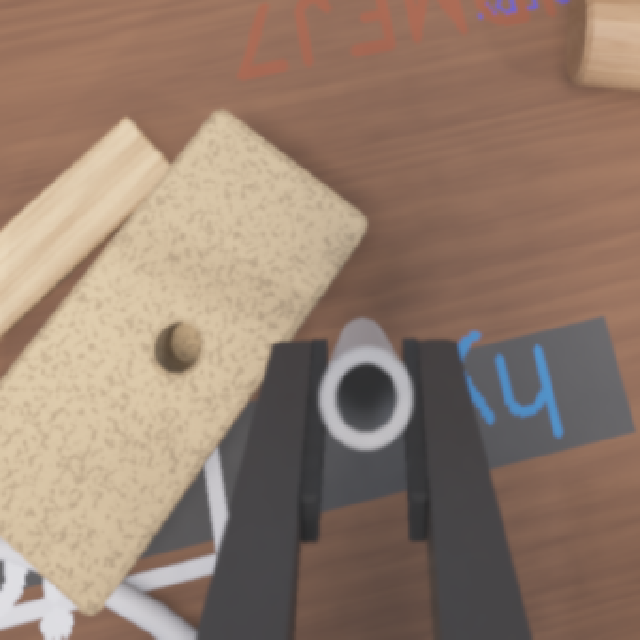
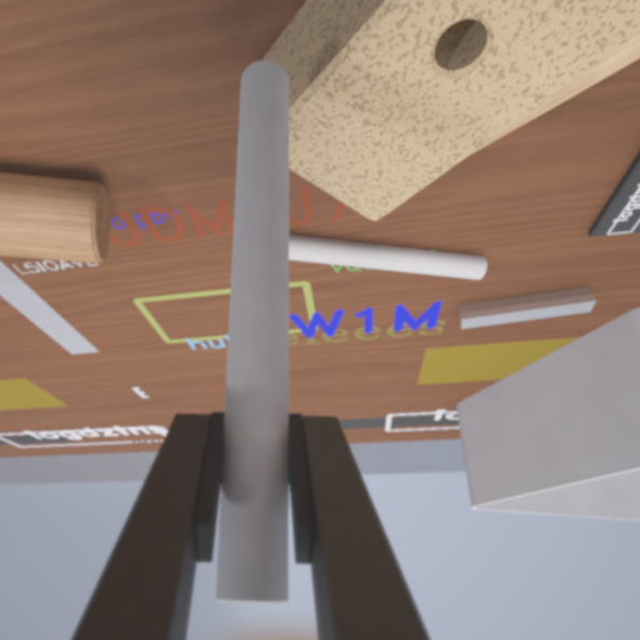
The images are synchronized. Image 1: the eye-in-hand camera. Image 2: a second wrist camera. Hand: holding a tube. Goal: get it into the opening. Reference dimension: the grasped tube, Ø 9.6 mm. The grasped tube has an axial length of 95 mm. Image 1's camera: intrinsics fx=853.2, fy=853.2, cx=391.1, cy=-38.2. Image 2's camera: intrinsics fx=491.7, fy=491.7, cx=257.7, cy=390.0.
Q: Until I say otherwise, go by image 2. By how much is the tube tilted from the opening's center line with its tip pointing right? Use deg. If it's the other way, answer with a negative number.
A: 1
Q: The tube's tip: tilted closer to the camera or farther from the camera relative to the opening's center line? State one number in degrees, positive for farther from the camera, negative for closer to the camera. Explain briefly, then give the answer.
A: Tip at (264, 84)
50 mm back along its center line: (259, 303)
If it were straight, that would be at (261, 298)
The difference has a component of 5.5 px farther from the camera
At about 3.73 px/mm, that's 5.5 / 3.73 = 1.5 mm
Its tail end leans asin(1.5 / 50) = 2° that way, so its tip points closer to the camera
Answer: -2
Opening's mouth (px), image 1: (176, 348)
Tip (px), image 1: (362, 343)
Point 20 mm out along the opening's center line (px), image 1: (155, 358)
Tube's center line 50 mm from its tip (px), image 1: (363, 362)
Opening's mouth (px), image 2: (461, 49)
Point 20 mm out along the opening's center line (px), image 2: (476, 119)
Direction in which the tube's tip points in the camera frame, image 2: [0.02, -0.94, 0.35]
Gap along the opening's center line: 9.4 mm
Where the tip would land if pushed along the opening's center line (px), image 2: (265, 52)
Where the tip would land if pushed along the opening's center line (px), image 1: (362, 339)
